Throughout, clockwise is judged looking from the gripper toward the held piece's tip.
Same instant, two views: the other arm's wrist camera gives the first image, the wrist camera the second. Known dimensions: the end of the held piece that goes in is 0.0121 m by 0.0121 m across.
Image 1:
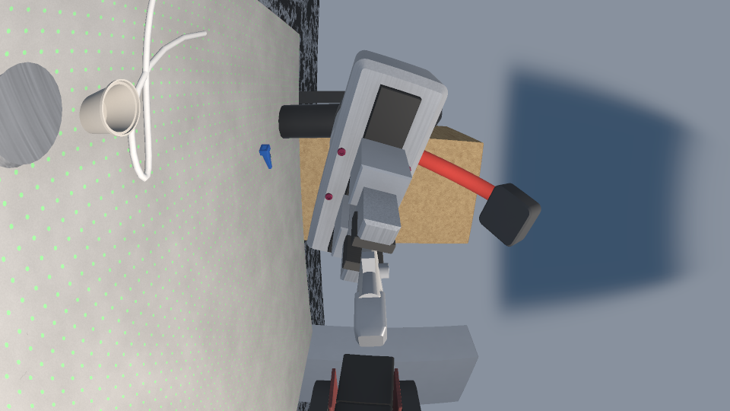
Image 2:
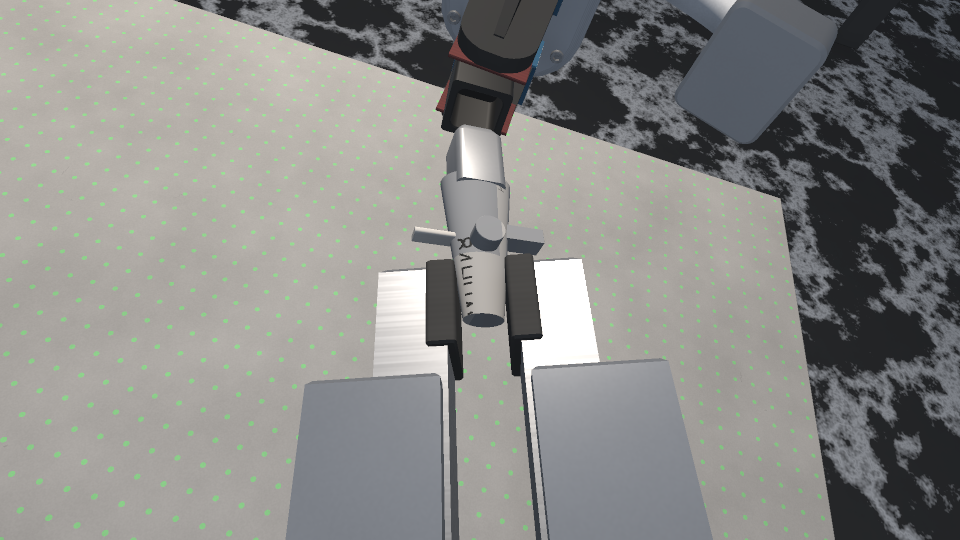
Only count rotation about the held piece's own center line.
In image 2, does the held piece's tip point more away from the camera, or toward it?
Away

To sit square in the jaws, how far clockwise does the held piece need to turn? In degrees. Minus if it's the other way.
-20
